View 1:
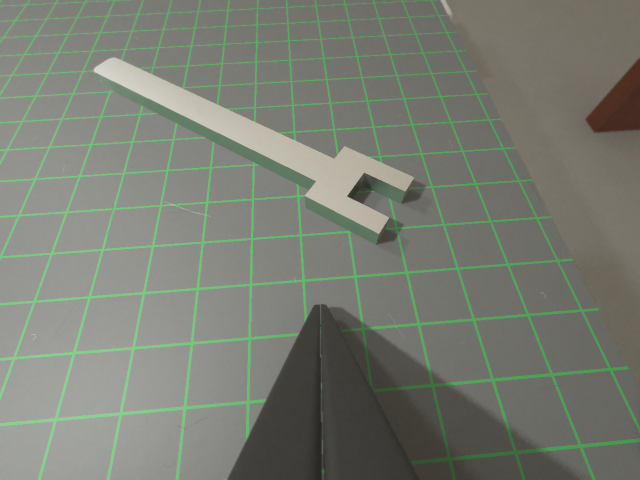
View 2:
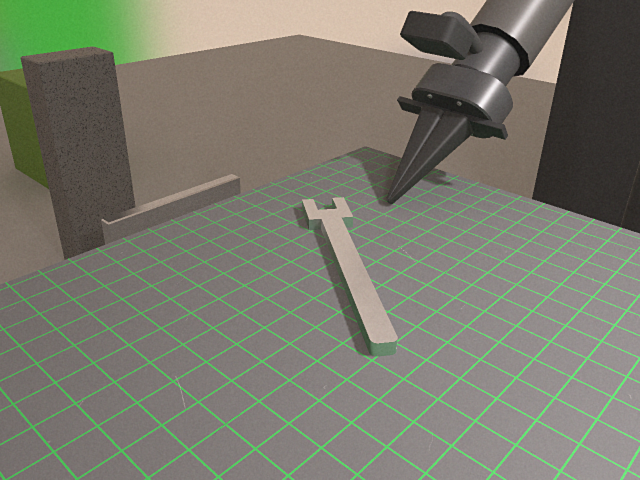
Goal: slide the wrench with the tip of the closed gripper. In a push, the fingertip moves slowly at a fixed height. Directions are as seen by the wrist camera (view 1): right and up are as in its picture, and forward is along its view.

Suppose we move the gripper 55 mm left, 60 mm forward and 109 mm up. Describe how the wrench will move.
It slides along with almost no turn.
